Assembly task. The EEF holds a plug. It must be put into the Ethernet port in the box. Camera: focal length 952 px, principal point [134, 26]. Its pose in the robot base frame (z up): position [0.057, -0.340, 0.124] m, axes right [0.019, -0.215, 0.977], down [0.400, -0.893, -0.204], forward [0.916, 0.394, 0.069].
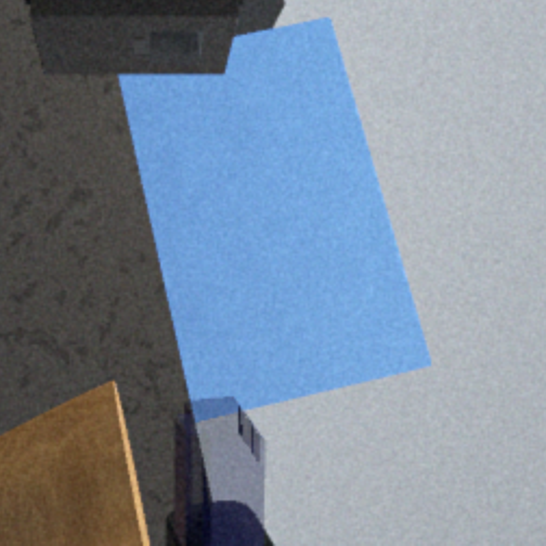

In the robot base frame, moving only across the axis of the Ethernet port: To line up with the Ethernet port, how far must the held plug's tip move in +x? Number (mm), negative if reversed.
-0.4

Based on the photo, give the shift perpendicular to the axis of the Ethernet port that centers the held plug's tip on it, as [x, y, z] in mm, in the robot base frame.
[-0.4, 1.0, -4.8]

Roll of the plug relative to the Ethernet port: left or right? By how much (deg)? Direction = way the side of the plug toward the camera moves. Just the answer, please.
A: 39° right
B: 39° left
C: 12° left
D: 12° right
D

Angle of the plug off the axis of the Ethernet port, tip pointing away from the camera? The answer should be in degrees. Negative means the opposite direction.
-27

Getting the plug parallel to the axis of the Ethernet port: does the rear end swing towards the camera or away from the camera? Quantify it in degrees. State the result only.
towards, 27°

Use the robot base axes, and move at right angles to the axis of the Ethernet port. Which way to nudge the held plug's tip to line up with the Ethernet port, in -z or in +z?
-z

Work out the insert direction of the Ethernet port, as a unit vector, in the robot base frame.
[0.00, 0.98, 0.21]
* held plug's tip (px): [222, 418]
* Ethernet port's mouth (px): [176, 48]
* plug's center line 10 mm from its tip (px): [222, 497]
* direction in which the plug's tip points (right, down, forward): [0.00, -1.00, -0.06]
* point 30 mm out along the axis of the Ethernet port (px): [180, 262]
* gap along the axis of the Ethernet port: 48.7 mm
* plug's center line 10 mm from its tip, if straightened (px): [226, 509]
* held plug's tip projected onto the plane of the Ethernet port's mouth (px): [210, 49]
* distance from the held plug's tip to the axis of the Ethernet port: 4.9 mm
